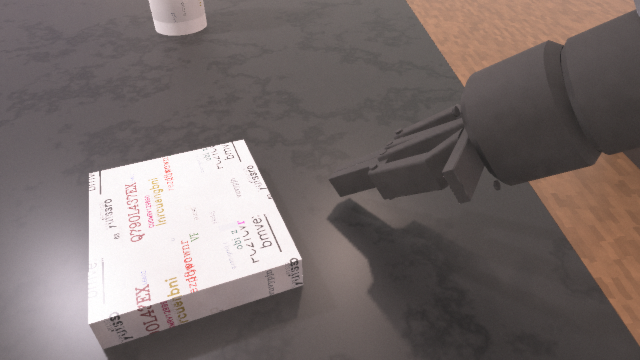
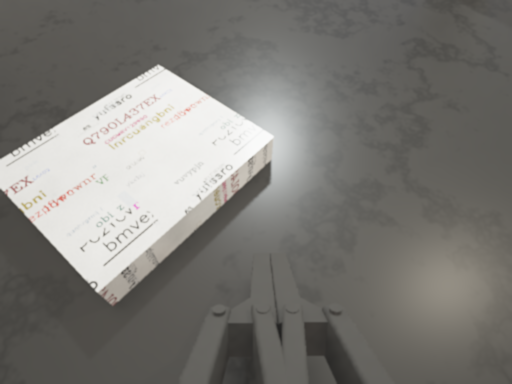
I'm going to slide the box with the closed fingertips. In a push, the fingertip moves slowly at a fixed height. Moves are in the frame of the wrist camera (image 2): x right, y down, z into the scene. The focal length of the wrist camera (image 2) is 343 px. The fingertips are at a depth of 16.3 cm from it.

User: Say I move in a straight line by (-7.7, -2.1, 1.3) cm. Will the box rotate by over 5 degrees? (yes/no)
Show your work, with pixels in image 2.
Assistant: The push goes from (269, 266) to (117, 219).
In image 2, it goes mostly left.
The center of mass is at (140, 163).
The push's line passes below the center of mass.
Pushing left, below the center of mass, turns it clockwise.
Answer: yes
